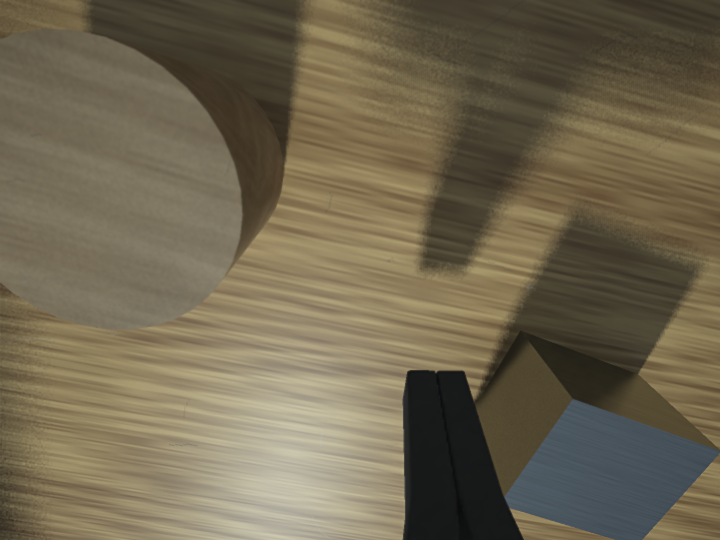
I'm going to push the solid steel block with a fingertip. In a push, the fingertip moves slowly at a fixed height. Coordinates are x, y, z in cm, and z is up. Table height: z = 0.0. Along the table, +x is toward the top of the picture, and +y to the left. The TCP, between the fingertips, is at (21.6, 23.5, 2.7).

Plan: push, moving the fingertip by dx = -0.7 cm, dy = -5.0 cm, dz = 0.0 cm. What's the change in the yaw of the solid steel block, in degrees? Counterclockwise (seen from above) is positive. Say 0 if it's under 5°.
-31

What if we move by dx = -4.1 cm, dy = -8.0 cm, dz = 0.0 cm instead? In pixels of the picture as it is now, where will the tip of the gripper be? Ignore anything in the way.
(686, 497)

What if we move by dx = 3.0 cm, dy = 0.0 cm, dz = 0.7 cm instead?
(445, 295)

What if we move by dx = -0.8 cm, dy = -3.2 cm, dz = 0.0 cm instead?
(545, 410)

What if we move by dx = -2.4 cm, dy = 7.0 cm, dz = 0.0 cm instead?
(183, 458)
